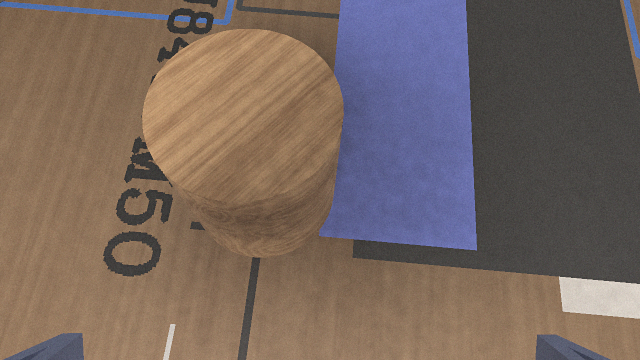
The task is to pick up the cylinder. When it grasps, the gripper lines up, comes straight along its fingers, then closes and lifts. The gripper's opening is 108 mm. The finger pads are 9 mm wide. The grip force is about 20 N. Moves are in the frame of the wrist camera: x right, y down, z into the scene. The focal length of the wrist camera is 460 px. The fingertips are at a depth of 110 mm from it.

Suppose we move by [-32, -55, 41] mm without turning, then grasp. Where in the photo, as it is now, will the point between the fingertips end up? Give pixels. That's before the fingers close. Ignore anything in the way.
[215, 136]

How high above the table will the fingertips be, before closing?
58 mm

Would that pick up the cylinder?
Yes.

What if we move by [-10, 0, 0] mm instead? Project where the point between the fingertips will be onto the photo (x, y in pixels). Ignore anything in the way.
[270, 351]

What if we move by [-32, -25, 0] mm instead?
[175, 244]

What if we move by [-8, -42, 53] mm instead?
[291, 176]

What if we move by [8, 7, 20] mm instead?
[341, 350]

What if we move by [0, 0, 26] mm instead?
[313, 318]

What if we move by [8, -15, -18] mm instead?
[348, 307]
